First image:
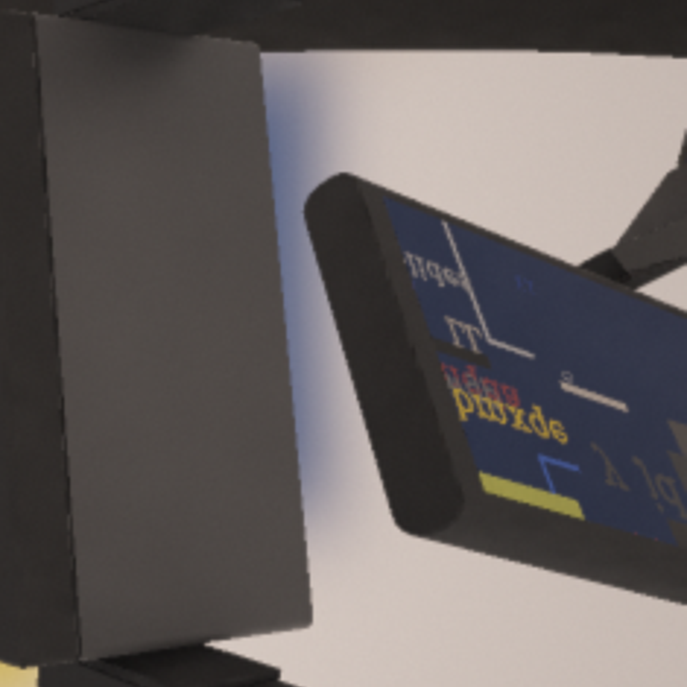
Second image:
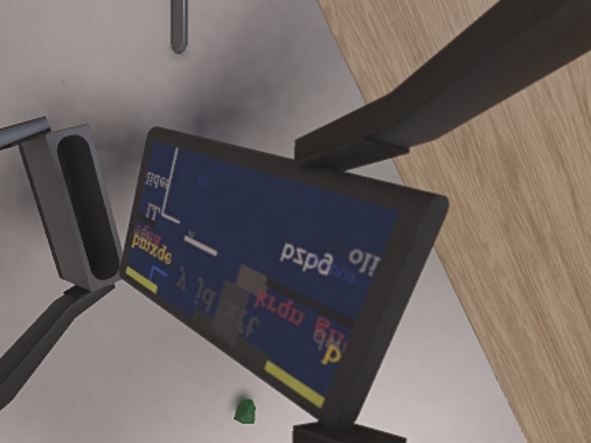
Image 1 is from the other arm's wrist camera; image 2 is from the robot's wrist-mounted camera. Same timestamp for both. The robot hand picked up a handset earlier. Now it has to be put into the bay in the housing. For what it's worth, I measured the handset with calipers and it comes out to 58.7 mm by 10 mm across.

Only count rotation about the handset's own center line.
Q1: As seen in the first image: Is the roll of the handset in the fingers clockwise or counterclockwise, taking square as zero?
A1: clockwise
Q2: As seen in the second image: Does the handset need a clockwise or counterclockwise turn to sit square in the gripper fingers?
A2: clockwise
